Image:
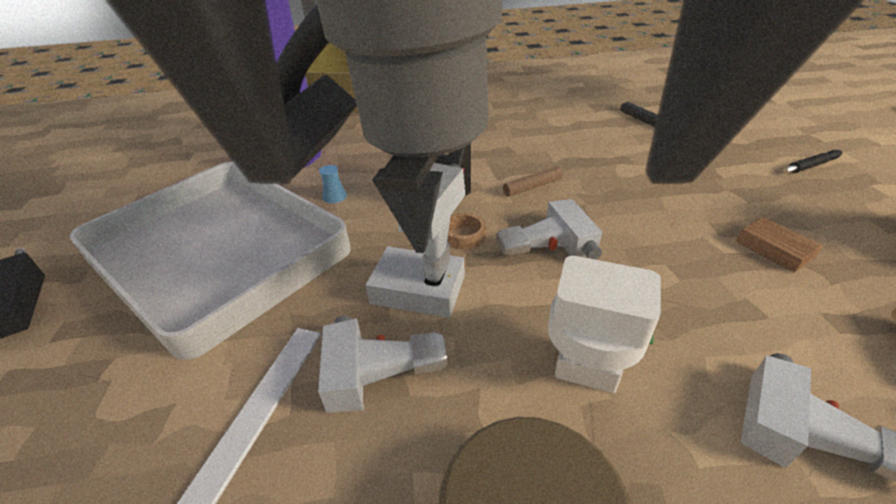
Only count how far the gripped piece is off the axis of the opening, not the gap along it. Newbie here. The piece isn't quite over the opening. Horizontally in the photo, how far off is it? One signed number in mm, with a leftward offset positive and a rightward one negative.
-1.0 mm

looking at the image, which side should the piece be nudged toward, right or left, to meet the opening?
left

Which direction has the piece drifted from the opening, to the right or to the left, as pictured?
It has drifted to the right.

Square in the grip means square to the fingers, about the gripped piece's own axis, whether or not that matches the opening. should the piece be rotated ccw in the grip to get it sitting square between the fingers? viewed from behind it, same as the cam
yes

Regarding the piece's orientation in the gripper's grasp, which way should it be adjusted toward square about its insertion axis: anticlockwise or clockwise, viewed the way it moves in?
Anticlockwise

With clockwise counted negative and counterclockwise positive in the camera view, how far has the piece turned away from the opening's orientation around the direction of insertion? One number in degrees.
-9°

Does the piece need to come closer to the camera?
Yes.

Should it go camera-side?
Yes.

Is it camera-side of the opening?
No.
